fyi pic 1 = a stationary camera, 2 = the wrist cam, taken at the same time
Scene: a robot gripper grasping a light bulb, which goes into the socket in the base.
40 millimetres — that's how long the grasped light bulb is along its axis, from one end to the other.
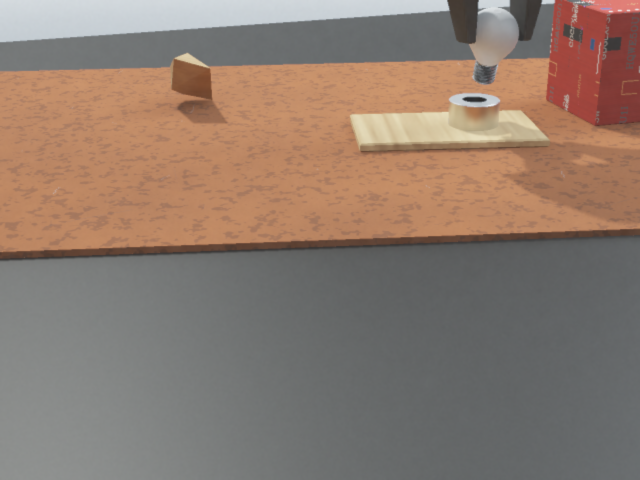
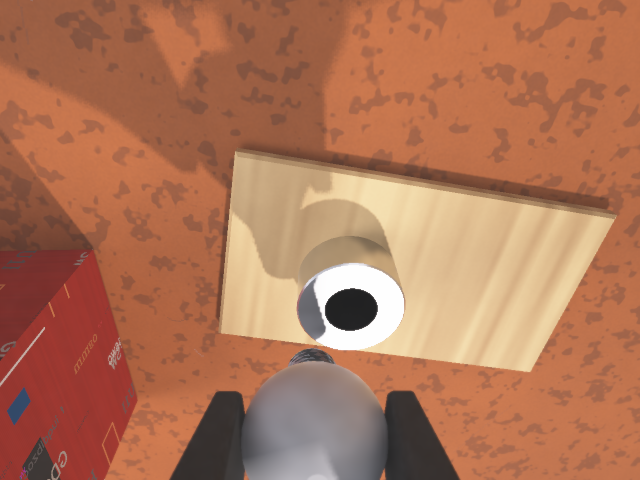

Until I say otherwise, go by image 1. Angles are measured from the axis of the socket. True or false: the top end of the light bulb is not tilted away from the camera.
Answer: True
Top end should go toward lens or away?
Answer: away
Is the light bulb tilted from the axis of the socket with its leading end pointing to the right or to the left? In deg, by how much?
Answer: 7 degrees left
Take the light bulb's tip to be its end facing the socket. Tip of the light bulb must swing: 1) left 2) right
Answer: 2
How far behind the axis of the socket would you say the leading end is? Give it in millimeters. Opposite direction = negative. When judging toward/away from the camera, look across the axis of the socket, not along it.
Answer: +14.9
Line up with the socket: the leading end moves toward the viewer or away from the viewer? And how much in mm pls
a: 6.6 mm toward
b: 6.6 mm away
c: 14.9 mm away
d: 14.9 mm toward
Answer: d
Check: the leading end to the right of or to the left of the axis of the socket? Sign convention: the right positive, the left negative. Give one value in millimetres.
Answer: +3.9
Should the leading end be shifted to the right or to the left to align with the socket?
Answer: Left
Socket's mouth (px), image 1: [474, 99]
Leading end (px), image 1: [483, 78]
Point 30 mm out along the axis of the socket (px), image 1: [478, 40]
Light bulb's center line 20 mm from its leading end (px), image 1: [490, 46]
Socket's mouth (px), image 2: [351, 310]
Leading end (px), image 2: [311, 370]
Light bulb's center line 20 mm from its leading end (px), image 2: [313, 415]
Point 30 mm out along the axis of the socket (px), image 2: [364, 414]
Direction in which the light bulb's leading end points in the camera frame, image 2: [-0.04, -0.14, 0.99]
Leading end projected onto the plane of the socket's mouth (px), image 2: [311, 349]
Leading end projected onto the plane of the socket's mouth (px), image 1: [482, 92]
